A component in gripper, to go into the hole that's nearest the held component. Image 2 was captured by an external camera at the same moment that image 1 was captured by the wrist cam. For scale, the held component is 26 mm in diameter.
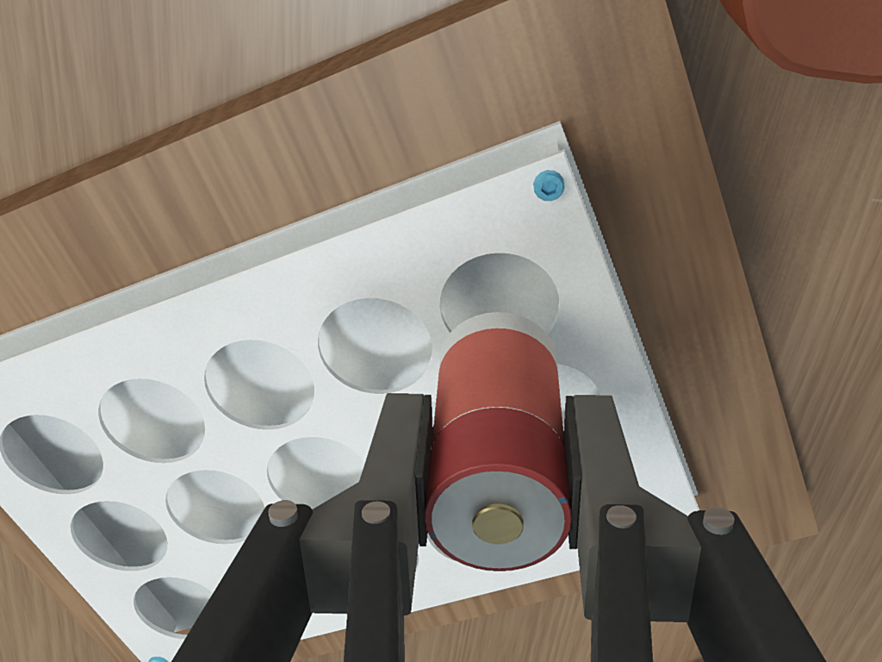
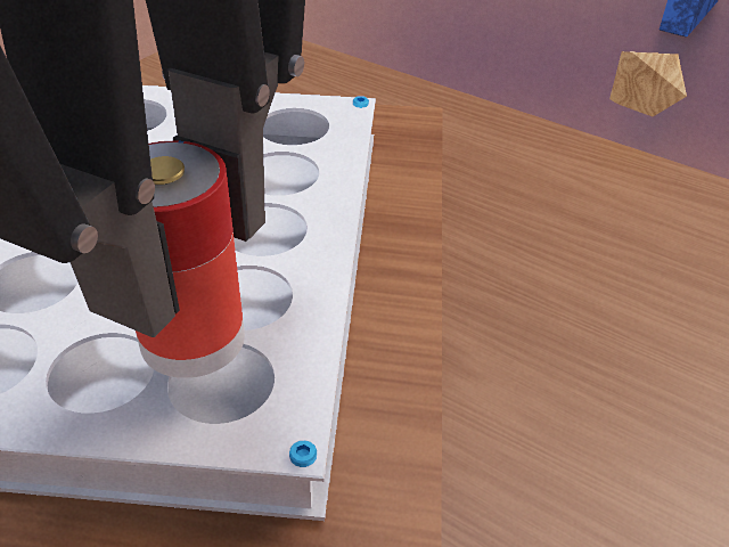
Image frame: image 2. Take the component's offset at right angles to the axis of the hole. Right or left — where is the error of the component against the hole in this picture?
Left
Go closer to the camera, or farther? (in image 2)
Closer.
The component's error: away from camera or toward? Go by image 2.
Away from the camera.
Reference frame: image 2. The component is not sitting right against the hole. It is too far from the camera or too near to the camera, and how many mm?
Too far from the camera, by 5 mm.
